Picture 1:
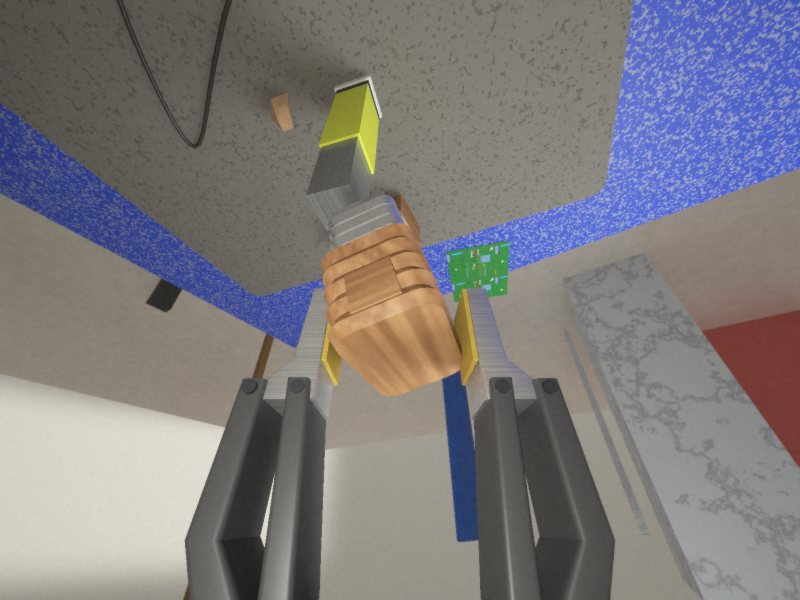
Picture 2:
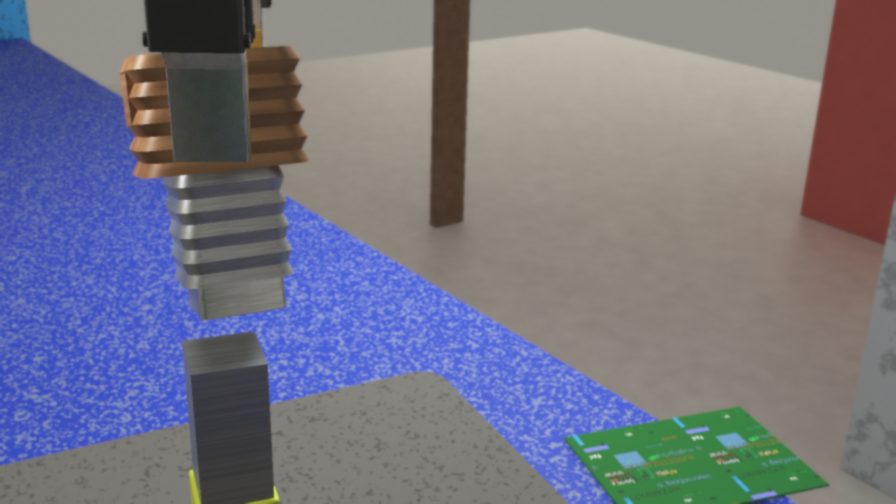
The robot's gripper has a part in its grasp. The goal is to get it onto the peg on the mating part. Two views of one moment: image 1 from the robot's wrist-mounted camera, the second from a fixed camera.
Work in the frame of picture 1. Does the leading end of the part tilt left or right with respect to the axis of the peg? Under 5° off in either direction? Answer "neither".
left

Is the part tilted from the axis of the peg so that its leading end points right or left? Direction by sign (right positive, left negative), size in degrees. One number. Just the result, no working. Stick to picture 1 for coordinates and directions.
-12

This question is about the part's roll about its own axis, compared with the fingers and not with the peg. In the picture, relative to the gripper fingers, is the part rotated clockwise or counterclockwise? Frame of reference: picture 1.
It's rotated counterclockwise.

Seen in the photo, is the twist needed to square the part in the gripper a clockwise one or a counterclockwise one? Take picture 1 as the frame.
It's a clockwise twist.

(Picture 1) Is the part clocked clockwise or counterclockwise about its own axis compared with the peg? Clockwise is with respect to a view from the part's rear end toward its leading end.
counterclockwise

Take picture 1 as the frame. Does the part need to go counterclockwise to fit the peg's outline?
No

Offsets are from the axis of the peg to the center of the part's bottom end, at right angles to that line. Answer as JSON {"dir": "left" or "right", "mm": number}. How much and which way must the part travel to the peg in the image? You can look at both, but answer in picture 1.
{"dir": "left", "mm": 18.1}

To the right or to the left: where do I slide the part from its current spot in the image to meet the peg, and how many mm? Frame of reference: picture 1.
To the left, 18.1 mm

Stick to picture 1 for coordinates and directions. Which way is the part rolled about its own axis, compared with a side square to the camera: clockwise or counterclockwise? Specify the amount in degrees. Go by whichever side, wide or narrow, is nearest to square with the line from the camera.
counterclockwise, 9°

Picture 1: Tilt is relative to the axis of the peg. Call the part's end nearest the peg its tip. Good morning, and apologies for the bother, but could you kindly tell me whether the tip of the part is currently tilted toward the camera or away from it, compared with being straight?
Away
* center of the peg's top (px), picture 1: (337,209)
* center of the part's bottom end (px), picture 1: (368,223)
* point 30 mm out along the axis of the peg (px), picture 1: (330,244)
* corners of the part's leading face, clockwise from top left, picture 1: (331,212), (382,189), (400,232), (355,251)
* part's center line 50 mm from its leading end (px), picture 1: (386,283)
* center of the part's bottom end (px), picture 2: (237,307)
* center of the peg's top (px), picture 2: (223,352)
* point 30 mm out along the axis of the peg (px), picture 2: (218,273)
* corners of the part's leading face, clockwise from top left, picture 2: (188,306), (268,294), (287,307), (202,321)
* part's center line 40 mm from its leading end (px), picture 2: (224,197)
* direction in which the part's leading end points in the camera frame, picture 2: [0.08, 0.98, 0.17]
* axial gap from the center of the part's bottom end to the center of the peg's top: 8.6 mm
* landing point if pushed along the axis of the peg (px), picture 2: (238,328)
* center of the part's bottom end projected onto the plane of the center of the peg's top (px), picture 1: (368,213)

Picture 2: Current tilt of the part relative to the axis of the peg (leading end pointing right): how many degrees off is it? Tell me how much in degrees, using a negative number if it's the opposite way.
+3

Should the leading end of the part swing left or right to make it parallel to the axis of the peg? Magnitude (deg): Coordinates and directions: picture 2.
left, 3°
